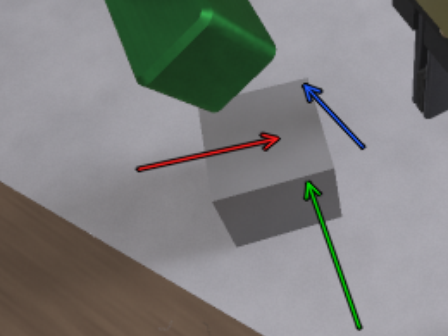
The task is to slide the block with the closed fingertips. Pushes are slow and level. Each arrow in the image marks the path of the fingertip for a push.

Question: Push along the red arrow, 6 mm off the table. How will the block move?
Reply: It slides, and turns clockwise by about 45° (seen from above).
